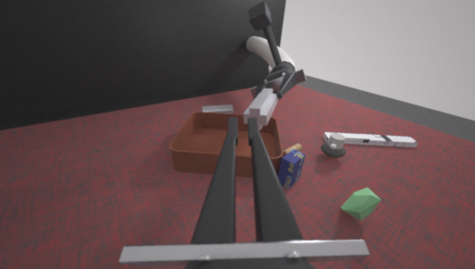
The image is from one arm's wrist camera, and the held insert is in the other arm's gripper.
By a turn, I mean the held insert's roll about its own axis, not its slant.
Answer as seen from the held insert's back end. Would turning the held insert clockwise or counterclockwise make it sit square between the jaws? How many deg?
Clockwise, 21.6°

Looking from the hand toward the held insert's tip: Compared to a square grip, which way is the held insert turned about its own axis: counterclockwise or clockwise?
Counterclockwise

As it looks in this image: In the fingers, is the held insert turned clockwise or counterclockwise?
Clockwise
